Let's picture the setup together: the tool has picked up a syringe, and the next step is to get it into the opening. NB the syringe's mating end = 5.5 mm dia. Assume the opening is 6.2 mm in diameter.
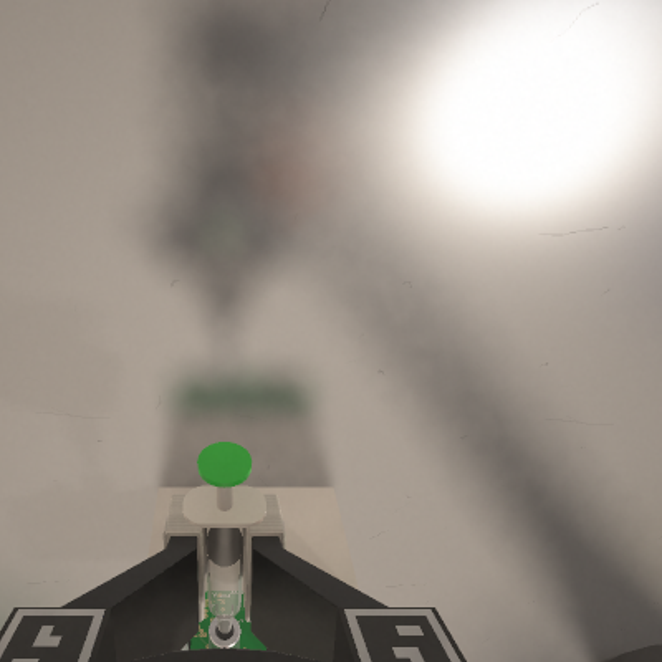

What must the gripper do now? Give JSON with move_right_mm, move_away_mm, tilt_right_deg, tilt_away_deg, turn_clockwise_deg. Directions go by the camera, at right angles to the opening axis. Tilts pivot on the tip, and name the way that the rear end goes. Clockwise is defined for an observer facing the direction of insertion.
{"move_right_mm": 0.0, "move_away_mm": -0.2, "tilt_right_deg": 0, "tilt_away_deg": 0, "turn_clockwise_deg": 0}
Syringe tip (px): x=224, y=626
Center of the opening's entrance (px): x=224, y=630
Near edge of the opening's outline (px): x=224, y=640
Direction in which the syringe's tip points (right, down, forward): [0.00, 0.81, 0.59]
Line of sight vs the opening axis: 23°
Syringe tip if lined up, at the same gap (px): x=224, y=626
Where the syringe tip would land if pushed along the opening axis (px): x=224, y=629
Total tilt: 0°
